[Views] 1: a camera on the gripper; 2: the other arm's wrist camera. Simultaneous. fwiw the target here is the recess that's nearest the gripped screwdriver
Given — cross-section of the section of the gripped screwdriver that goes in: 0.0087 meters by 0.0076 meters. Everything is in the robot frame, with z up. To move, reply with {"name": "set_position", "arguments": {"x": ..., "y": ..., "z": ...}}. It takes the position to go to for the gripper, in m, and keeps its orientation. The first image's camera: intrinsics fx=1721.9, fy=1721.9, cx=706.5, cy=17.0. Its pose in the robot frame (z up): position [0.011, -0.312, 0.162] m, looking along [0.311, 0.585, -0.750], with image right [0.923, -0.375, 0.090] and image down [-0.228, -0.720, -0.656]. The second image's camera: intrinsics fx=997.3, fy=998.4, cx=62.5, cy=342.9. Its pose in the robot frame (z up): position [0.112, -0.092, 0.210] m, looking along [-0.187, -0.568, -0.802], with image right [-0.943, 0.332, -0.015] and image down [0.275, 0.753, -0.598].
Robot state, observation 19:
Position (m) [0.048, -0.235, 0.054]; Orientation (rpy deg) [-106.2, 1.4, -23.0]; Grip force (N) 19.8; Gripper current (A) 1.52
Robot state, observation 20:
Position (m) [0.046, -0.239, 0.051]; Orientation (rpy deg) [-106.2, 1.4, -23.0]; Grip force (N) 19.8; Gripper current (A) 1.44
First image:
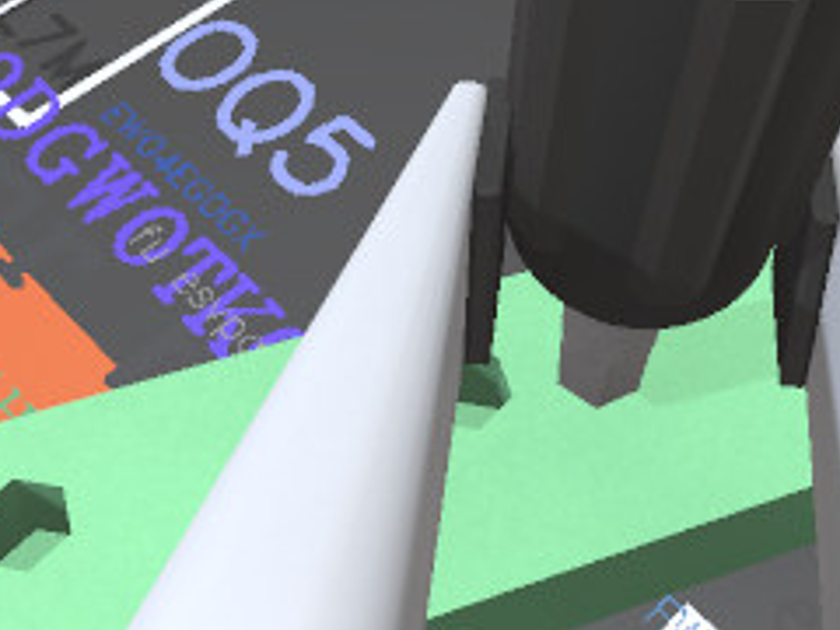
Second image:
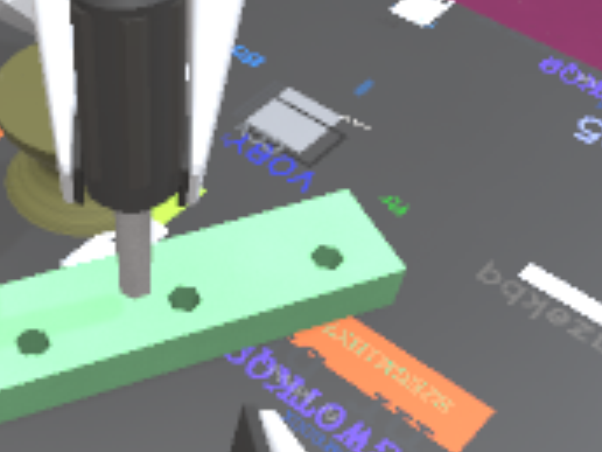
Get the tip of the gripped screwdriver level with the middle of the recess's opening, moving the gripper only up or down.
{"name": "set_position", "arguments": {"x": 0.046, "y": -0.239, "z": 0.047}}

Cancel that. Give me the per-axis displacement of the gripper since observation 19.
[-0.002, -0.004, -0.003]

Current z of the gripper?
0.051
